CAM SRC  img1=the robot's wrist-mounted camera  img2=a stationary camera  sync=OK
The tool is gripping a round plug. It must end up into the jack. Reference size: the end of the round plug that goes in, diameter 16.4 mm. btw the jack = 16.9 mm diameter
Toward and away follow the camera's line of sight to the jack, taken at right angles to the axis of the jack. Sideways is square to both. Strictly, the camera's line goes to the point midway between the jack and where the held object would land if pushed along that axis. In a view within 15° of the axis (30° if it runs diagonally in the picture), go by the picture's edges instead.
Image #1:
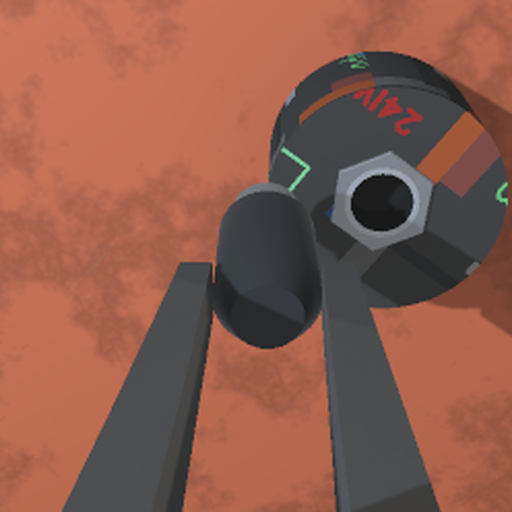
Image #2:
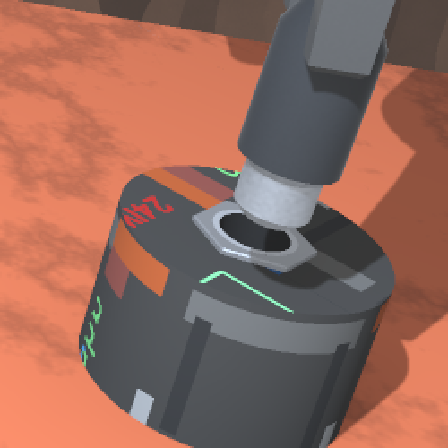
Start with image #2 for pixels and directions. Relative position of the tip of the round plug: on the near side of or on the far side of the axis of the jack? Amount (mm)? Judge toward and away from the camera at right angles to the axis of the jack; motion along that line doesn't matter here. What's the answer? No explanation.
Near side, 31 mm
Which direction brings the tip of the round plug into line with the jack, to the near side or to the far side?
Far side
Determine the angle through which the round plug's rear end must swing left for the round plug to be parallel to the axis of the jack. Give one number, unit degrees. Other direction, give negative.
1
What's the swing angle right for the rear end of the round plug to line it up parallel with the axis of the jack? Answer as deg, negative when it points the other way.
-1
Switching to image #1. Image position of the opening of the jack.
[382, 203]
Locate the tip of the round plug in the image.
[266, 209]
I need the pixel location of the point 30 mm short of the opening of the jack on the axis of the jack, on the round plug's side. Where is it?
[394, 252]
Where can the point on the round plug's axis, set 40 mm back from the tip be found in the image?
[267, 292]
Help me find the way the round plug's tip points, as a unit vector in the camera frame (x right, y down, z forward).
[-0.03, -0.41, 0.91]
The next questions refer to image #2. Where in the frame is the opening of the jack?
[255, 232]
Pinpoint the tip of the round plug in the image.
[268, 216]
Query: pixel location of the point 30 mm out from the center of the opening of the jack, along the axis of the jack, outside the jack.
[293, 119]
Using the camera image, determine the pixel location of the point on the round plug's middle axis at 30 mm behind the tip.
[313, 90]
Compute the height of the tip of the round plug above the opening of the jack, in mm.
20 mm
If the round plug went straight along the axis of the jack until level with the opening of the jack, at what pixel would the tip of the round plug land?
[241, 294]
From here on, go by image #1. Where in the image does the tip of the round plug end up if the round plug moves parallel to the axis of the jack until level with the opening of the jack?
[268, 179]
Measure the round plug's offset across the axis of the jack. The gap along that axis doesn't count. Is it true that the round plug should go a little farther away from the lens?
Yes
